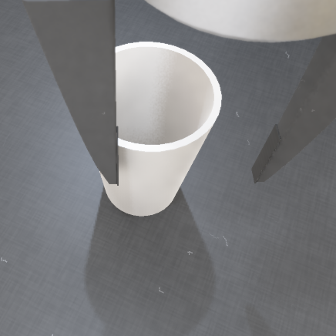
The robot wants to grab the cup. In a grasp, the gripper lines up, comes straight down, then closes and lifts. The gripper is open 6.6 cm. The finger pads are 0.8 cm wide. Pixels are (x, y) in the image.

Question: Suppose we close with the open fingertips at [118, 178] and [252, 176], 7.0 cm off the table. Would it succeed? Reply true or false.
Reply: false
